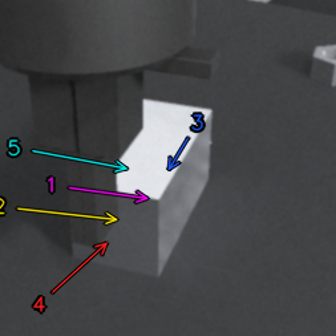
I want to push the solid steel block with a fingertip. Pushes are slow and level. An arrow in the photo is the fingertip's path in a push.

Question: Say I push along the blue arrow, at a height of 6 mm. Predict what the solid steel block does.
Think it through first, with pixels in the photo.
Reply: The push goes from [188, 138] to [169, 168].
In the photo, it goes mostly down.
The center of mass is at [146, 180]. Projected to the push's height, it's at [146, 205].
The push's line passes through the center of mass.
Pushing down, through the center of mass, slides it with almost no turn.
Answer: It slides along with almost no turn.
